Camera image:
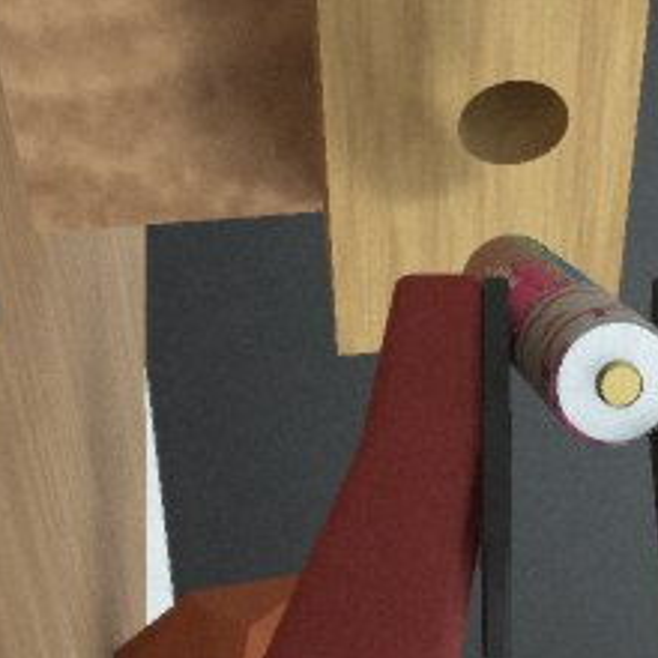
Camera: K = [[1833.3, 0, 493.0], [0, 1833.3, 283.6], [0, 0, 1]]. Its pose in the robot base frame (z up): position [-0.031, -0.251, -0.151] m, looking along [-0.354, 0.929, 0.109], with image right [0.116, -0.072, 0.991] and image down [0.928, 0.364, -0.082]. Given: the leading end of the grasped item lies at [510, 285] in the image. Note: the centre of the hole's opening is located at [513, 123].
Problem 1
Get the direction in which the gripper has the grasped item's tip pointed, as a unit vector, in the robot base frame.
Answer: [-0.52, 0.85, -0.06]

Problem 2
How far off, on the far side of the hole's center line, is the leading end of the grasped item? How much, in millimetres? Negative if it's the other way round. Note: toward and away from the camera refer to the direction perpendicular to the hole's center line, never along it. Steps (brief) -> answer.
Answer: Tip at [510, 285], hole at [513, 123]
Gap along the axis ≈ 12.7 mm
Pushed straight in, it lands at [493, 198]
Its miss has a component of 69.0 px away from the camera
Scale that way ≈ 7.02 px/mm
Offset = 69.0 / 7.02 = 9.8 mm
Answer: 9.8

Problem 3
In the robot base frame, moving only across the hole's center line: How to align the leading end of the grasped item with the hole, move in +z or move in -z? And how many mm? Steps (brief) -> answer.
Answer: Move right ≈ 3.5 mm, along [-0.07, -0.16, 0.98]
Move away from the camera ≈ -9.8 mm, along [0.37, 0.91, 0.17]
z: 3.5 × 0.98 + -9.8 × 0.17 = 1.8 mm
Answer: 1.8 mm +z

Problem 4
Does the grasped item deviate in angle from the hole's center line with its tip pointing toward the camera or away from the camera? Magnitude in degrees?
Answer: 35° away

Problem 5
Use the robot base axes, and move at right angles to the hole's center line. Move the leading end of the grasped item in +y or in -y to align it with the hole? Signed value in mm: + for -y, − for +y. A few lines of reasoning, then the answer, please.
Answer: Move right ≈ 3.5 mm, along [-0.07, -0.16, 0.98]
Move away from the camera ≈ -9.8 mm, along [0.37, 0.91, 0.17]
y: 3.5 × -0.16 + -9.8 × 0.91 = -9.5 mm
Answer: 9.5

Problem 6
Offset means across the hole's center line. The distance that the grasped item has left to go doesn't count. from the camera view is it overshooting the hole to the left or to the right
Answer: to the left

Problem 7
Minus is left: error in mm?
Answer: -3.5 mm

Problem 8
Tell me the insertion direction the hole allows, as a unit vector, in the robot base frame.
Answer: [-0.93, 0.38, 0.00]

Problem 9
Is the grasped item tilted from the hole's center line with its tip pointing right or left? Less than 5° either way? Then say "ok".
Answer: Left

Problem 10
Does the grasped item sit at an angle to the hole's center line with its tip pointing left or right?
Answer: Left

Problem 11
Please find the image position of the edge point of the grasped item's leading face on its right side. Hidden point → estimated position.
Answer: [558, 273]

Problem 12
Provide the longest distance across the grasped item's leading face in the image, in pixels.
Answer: 100

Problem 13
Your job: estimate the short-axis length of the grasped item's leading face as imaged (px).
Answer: 96

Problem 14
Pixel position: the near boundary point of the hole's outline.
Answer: [505, 81]

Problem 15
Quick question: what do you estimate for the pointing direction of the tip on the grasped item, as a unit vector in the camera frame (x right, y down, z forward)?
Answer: [-0.18, -0.17, 0.97]

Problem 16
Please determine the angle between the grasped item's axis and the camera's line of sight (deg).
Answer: 15

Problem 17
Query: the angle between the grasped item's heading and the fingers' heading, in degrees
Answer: 31

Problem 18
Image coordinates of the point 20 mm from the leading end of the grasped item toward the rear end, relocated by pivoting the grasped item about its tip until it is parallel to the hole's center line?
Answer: [540, 439]
